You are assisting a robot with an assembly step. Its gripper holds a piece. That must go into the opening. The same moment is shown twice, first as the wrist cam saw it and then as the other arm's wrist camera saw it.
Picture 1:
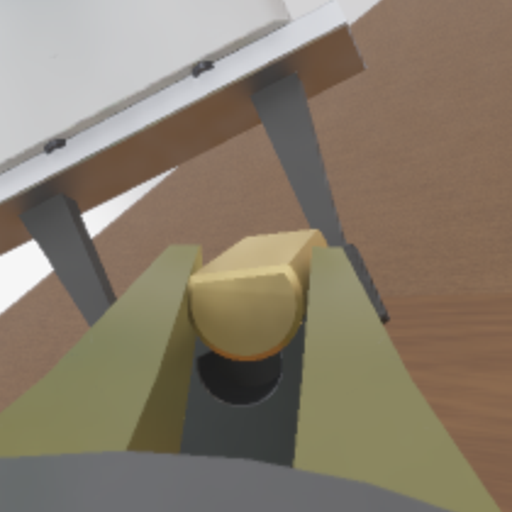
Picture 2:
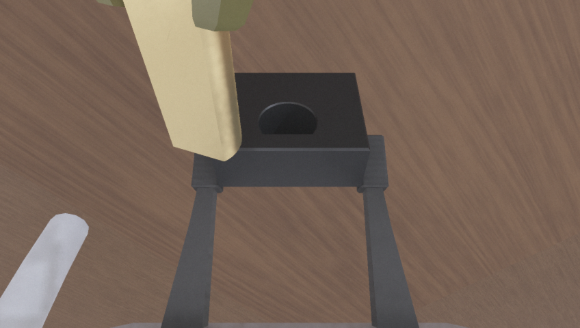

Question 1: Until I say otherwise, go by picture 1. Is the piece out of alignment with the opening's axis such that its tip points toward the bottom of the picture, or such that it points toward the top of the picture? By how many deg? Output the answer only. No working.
Up, 1°

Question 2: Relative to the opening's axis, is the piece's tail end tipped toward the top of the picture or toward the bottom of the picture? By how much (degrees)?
Down, 1°

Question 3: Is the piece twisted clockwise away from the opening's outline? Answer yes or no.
Yes

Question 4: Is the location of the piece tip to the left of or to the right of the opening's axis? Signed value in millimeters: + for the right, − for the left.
+10

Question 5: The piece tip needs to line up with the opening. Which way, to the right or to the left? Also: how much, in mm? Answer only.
Left, 10 mm

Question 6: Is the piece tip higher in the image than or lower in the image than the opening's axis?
Higher

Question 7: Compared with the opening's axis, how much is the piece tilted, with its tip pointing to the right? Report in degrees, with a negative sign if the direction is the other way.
+1

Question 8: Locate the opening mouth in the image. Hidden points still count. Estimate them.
[239, 365]

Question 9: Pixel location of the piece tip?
[285, 257]

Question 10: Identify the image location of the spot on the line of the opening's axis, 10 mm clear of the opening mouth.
[231, 377]

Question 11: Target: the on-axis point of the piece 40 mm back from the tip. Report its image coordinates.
[252, 294]

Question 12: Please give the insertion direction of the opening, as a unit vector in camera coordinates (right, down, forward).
[0.00, -0.23, 0.97]

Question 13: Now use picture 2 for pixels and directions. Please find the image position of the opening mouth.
[287, 121]

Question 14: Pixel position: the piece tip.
[208, 143]

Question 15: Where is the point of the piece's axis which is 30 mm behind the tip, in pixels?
[180, 19]

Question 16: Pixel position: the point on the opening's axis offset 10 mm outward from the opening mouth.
[287, 92]

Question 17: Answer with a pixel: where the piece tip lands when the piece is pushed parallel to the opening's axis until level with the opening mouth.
[213, 162]

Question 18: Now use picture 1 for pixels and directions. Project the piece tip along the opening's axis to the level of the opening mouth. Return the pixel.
[289, 253]
